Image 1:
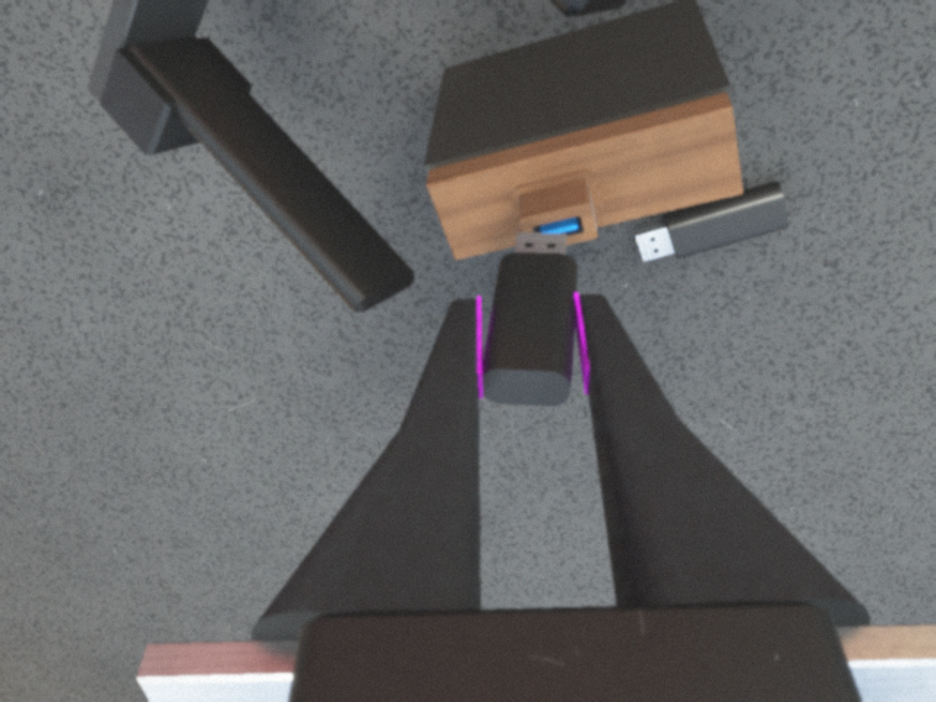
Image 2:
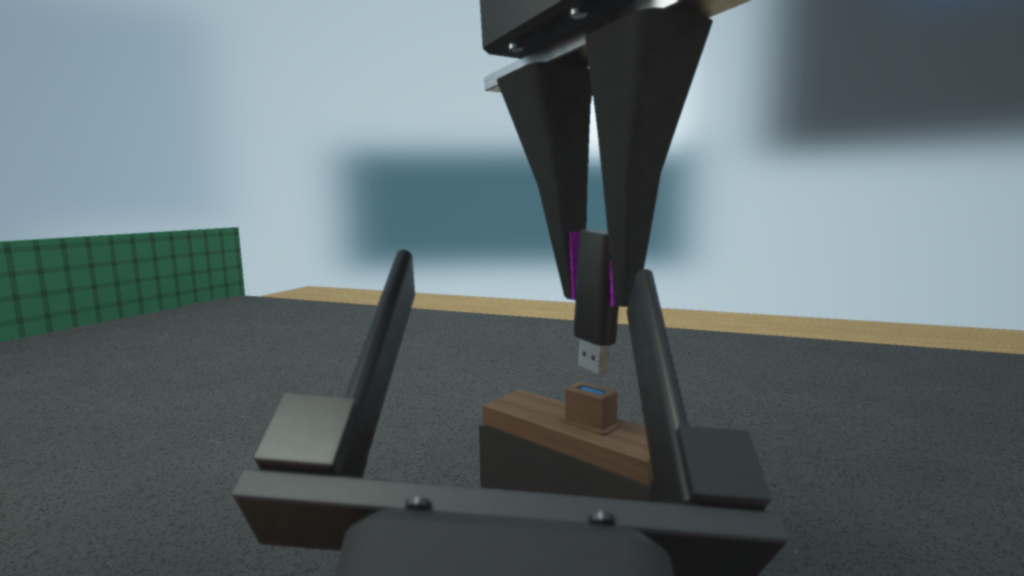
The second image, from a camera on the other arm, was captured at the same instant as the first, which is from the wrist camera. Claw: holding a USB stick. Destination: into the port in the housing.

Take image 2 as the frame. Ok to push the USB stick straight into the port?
No. Swing the USB stick's rear end 3 degrees left and 2 degrees to the far side, pivoting on its tip. Turn it 15 degrees counterclockwise, as seen from its rear end. Shift the USB stick 5.4 mm to the far side. Then slide it straight in.
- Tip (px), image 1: (541, 240)
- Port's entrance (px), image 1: (558, 229)
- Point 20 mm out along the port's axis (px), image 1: (559, 274)
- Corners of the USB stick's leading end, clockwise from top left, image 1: (517, 231), (566, 232), (566, 248), (517, 247)
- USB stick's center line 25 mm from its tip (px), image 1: (534, 302)
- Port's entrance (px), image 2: (591, 389)
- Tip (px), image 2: (592, 369)
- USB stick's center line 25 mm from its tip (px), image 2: (596, 305)
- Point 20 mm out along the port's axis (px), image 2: (591, 340)
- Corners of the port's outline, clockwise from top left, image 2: (574, 387), (581, 384), (608, 391), (601, 394)
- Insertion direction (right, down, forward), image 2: [0.01, 0.99, 0.16]
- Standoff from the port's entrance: 10.1 mm
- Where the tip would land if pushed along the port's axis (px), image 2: (591, 394)
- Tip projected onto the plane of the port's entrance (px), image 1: (541, 218)
